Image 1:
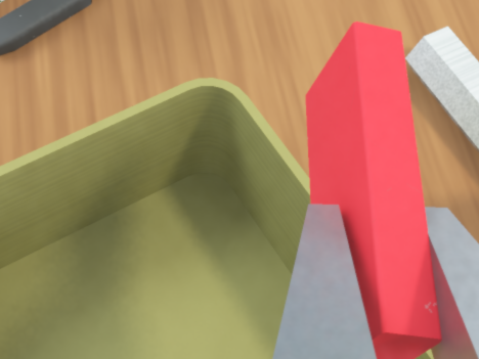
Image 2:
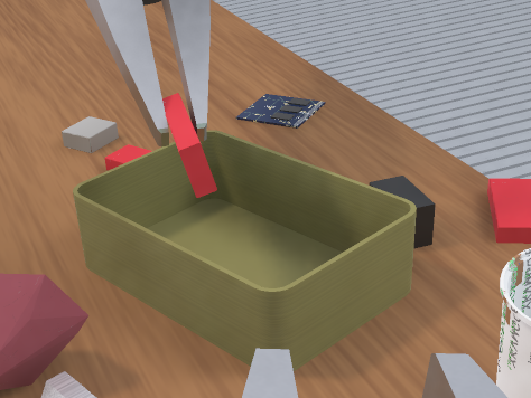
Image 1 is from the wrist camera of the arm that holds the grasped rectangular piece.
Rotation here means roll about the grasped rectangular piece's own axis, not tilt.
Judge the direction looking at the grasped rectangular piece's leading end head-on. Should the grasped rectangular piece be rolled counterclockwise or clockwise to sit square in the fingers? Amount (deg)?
15 degrees clockwise
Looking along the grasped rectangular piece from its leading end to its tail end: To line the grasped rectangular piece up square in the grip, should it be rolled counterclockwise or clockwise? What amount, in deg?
15 degrees clockwise
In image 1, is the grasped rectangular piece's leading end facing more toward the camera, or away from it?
Away
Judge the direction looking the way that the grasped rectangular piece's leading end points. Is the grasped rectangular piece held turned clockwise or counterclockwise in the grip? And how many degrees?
15 degrees clockwise
